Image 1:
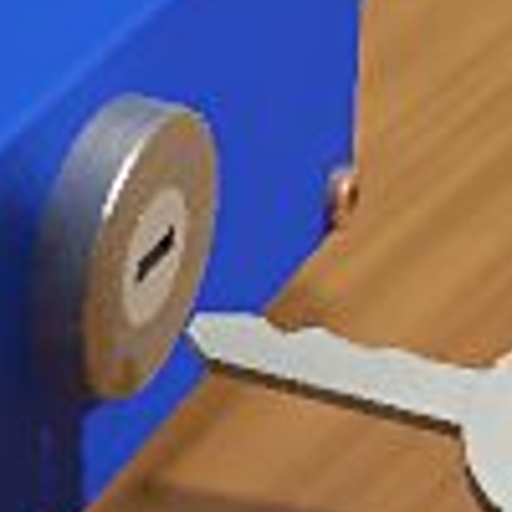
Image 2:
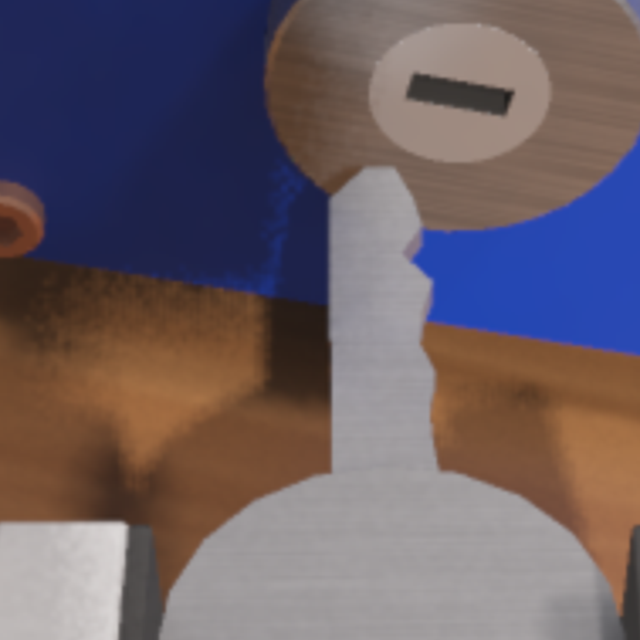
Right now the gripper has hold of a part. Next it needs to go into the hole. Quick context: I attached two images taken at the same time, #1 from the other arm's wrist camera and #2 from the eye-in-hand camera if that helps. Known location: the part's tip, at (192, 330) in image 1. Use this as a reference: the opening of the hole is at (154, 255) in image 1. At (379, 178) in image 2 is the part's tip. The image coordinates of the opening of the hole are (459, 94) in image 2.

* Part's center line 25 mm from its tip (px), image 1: (450, 398)
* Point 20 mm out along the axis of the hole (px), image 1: (354, 309)
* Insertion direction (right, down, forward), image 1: [-0.93, -0.20, 0.31]
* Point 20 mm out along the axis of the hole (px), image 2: (465, 298)
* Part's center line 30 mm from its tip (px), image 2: (387, 515)
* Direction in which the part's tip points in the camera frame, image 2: [-0.02, -0.78, 0.62]
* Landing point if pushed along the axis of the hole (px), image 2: (379, 116)
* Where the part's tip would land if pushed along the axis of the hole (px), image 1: (128, 312)
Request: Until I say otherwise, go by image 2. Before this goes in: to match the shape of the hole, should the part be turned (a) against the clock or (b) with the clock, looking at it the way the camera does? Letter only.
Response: b
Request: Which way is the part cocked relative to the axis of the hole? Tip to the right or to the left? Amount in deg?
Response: Left, 1°
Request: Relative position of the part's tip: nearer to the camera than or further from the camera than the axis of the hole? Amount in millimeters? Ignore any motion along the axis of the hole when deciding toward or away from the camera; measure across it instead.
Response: Further, 2.0 mm
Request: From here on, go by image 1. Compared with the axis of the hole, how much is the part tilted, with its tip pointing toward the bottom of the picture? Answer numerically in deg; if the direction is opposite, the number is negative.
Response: 1
